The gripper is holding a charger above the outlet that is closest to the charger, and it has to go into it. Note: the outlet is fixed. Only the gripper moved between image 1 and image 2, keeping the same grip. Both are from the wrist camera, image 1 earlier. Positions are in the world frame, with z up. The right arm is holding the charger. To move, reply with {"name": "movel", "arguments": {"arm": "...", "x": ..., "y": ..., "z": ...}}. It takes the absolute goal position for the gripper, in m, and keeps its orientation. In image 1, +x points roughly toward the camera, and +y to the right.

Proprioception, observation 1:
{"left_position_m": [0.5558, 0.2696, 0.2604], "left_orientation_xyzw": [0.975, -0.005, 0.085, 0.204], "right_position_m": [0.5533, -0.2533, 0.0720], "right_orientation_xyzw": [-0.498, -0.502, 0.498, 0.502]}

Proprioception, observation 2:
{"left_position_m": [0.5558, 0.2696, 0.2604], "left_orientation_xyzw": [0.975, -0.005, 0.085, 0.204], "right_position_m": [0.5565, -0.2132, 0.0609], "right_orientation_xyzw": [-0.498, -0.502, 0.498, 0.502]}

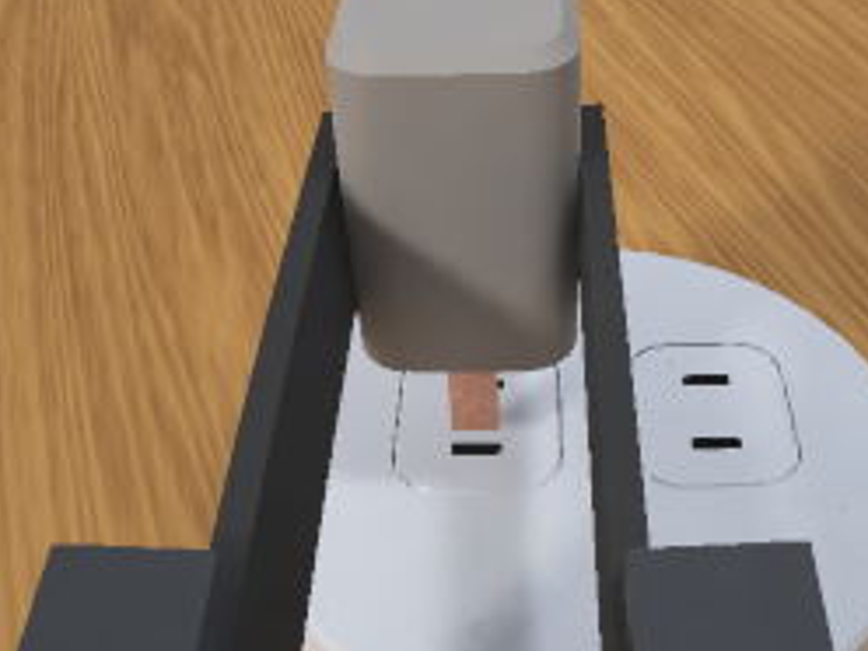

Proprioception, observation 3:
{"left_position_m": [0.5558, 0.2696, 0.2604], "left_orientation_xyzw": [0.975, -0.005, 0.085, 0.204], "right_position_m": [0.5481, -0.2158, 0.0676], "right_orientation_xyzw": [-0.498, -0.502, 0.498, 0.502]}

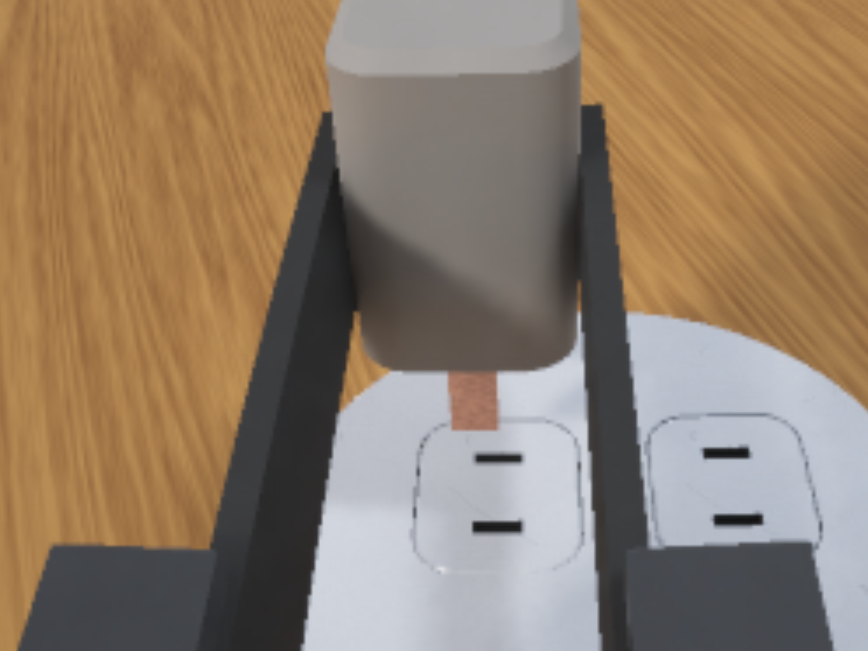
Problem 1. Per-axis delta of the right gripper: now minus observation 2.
[-0.0084, -0.0026, 0.0067]
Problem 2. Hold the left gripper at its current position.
{"name": "movel", "arguments": {"arm": "left", "x": 0.5558, "y": 0.2696, "z": 0.2604}}
